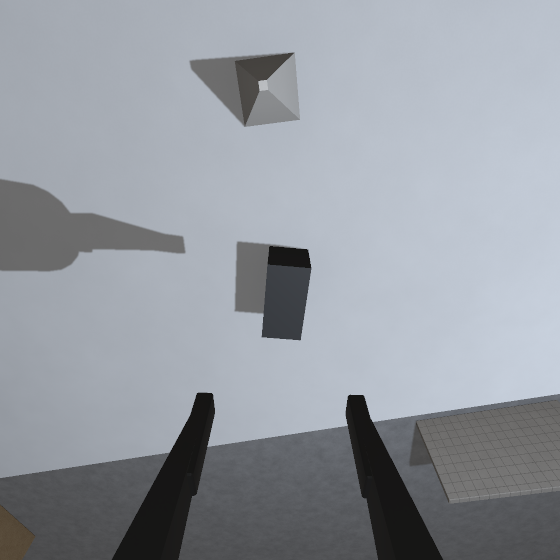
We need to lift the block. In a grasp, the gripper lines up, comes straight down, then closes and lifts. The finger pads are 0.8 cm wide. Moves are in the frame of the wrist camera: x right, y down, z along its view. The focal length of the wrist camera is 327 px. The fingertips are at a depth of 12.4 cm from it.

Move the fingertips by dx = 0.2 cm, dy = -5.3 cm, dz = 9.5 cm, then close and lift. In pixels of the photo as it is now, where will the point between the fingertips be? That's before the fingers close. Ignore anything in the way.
(283, 270)

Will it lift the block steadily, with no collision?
Yes

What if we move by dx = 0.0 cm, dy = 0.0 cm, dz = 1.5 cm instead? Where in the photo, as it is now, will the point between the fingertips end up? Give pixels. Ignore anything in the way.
(280, 390)

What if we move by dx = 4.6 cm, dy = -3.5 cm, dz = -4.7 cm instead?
(475, 329)

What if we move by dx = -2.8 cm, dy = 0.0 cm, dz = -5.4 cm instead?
(148, 498)

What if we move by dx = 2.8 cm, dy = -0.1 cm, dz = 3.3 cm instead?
(338, 375)

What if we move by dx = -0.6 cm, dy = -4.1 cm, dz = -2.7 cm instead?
(259, 299)

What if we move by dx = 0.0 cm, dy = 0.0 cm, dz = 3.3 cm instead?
(280, 377)

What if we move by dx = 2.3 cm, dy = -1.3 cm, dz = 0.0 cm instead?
(340, 369)
